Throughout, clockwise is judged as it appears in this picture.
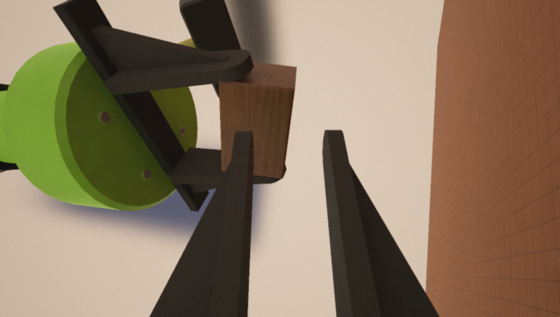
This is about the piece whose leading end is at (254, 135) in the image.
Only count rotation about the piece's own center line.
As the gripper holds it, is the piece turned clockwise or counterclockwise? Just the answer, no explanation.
clockwise
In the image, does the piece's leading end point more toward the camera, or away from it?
toward
